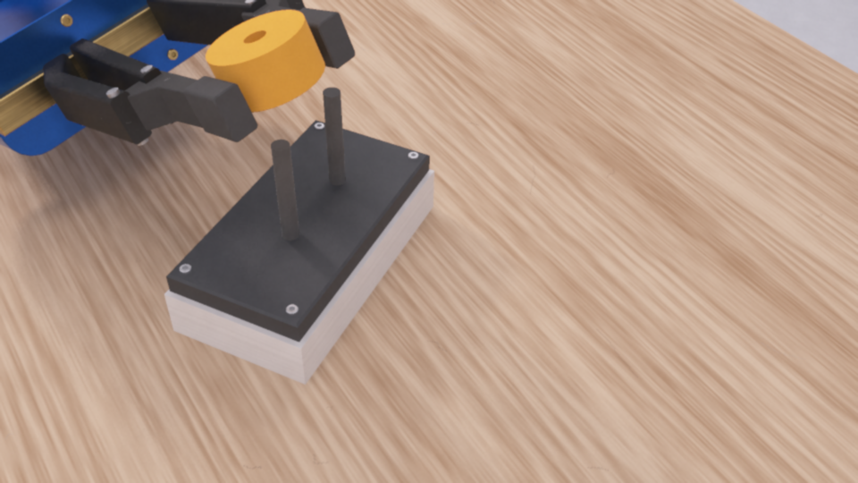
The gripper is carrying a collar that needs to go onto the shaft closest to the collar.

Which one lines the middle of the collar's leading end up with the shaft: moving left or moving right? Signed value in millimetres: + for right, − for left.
-1.4

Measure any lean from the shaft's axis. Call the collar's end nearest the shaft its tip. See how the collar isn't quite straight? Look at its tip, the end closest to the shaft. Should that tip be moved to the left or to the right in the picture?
Left

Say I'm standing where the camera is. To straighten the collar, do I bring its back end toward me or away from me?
Toward

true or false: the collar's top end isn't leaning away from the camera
false

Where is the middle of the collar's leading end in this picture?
(277, 83)

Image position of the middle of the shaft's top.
(280, 145)

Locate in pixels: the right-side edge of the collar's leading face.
(325, 64)

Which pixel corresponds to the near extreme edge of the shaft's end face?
(281, 151)

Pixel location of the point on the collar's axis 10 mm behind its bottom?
(265, 59)

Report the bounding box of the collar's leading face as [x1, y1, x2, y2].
[229, 56, 325, 113]

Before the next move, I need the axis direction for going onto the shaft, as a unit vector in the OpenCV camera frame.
[-0.02, 0.72, 0.70]

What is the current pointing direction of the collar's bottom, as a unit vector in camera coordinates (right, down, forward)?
[0.31, 0.75, 0.58]

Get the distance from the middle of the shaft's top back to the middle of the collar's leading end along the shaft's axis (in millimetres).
27.4

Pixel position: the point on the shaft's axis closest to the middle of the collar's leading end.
(273, 82)

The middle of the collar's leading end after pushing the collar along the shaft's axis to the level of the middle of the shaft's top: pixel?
(284, 146)

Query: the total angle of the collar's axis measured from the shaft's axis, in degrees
20
